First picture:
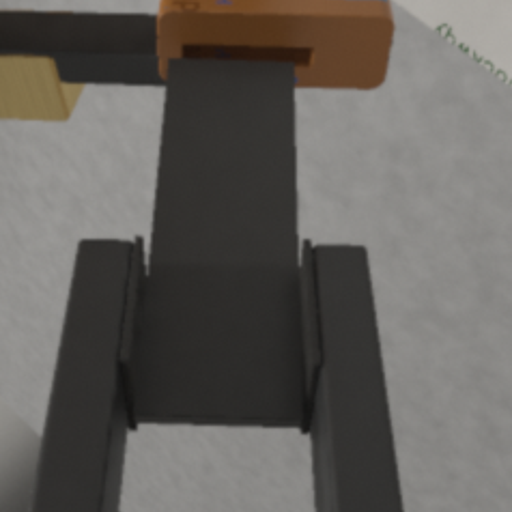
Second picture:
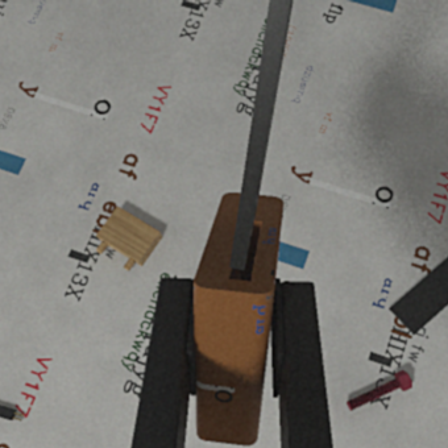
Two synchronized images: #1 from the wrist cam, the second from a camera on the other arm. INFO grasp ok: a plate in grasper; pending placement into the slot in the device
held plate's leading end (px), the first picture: (231, 65)
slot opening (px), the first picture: (246, 56)
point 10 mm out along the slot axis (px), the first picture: (246, 84)
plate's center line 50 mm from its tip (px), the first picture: (224, 250)
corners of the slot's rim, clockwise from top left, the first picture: (181, 44), (313, 48), (310, 68), (181, 64)
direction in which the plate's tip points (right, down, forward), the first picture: [0.02, -0.84, 0.54]
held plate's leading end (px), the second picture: (243, 238)
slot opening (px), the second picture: (246, 247)
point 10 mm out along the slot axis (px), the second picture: (248, 212)
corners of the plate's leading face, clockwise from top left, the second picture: (243, 211), (255, 213), (244, 270), (229, 268)
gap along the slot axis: 4.5 mm
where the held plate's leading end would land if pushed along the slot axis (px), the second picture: (242, 254)
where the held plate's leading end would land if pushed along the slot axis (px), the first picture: (231, 53)
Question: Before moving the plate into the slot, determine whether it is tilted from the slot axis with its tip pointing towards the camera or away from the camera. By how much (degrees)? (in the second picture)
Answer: away, 1°
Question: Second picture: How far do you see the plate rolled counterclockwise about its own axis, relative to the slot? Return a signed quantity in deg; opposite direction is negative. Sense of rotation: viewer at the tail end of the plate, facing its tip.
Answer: 0
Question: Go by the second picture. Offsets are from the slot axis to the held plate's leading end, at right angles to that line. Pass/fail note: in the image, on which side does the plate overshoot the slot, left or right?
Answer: Left
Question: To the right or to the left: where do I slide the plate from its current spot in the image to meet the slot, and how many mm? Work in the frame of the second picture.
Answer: To the right, 0.9 mm
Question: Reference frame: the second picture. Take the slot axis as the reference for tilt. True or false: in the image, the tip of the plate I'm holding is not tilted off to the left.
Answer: False
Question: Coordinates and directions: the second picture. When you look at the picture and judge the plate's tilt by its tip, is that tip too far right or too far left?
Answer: The tip is too far left.
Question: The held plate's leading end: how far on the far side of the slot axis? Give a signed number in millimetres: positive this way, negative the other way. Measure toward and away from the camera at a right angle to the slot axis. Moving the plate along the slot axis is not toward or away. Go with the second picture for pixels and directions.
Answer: -3.3
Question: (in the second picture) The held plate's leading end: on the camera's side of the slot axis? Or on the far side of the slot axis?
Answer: camera's side
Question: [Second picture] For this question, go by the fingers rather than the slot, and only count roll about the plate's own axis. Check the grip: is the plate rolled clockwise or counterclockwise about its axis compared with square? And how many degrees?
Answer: 0°
